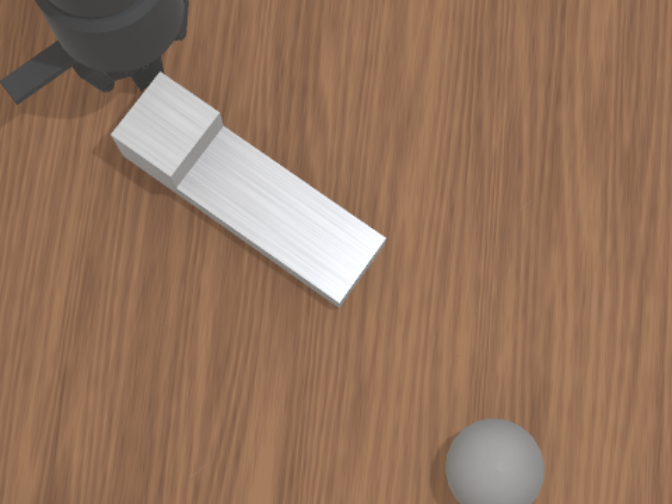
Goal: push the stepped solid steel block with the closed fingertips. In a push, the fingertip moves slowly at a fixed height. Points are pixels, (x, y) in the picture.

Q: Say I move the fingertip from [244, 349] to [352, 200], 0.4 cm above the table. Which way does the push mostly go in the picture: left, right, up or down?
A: up

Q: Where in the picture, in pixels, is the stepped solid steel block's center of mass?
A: [229, 178]

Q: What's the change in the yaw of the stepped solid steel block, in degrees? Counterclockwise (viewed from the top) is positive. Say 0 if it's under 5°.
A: 38
